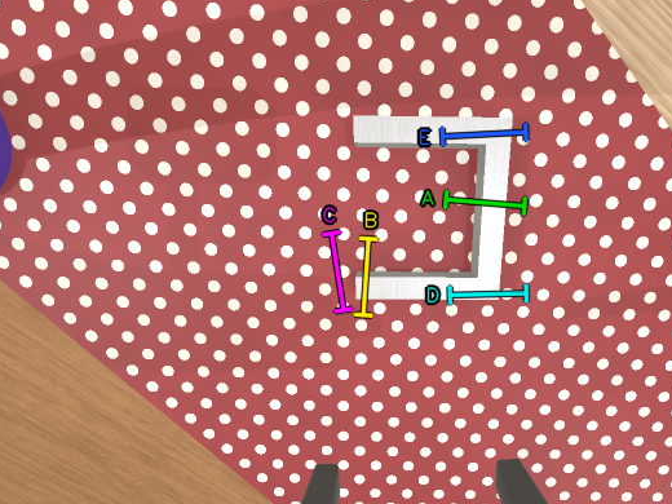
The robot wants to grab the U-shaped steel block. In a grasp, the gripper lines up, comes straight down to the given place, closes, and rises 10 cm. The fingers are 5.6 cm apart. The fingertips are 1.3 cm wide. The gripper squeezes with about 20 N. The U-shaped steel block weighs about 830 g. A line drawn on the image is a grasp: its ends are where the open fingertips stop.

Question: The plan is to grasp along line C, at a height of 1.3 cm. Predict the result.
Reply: The fingers miss it, and close on air.
